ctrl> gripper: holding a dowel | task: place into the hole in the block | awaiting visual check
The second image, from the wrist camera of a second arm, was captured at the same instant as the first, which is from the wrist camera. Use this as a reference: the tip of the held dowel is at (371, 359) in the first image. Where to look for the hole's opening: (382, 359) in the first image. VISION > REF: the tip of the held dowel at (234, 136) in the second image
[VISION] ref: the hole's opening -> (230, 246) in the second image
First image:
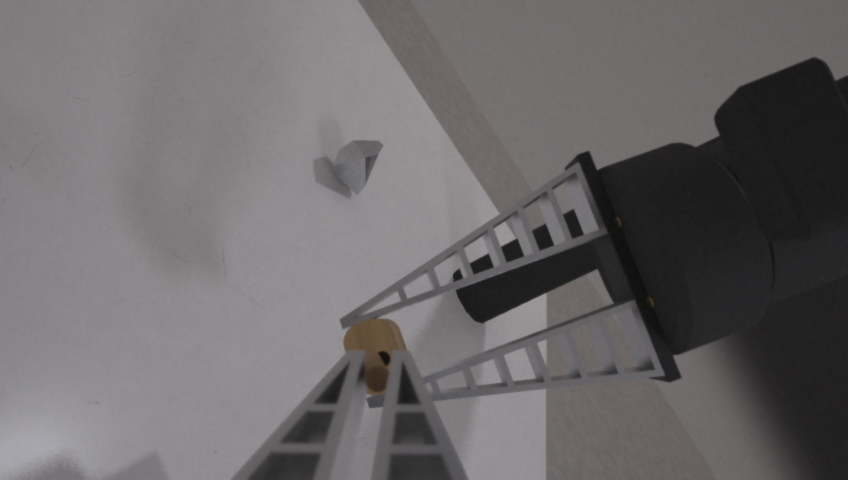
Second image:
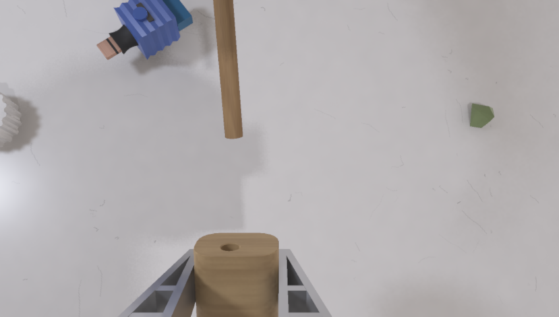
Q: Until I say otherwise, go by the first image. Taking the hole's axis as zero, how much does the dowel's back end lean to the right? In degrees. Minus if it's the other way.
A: 7
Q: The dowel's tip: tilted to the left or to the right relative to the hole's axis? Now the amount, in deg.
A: 7° left
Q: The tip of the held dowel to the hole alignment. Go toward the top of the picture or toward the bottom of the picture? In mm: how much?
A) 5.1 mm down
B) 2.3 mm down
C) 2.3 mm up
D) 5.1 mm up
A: B
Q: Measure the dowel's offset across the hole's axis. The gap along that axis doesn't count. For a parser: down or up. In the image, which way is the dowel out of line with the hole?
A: up
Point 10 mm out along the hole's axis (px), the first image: (379, 361)
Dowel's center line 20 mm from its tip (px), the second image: (228, 71)
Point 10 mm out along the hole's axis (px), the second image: (229, 218)
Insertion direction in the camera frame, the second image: [0.00, 0.98, 0.20]
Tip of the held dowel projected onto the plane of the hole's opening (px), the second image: (236, 247)
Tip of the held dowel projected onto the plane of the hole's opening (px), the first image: (381, 353)
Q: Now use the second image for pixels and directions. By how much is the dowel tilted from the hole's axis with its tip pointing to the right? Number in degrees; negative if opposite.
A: 3
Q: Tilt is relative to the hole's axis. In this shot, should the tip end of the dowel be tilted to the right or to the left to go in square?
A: It should be tilted to the left.
